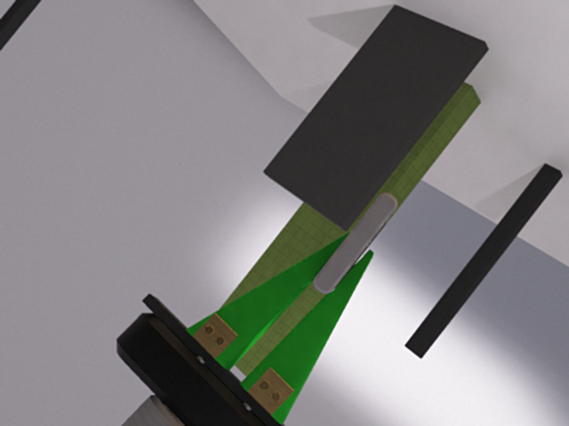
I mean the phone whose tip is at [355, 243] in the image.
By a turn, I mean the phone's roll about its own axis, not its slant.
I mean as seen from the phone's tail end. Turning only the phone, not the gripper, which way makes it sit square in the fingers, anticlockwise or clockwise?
anticlockwise
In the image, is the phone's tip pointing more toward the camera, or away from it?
toward
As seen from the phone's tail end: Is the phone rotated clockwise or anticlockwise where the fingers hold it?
clockwise
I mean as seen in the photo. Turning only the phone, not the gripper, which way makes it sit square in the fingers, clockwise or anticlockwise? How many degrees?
5° clockwise
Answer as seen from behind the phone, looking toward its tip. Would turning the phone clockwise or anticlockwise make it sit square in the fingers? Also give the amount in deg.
5° anticlockwise
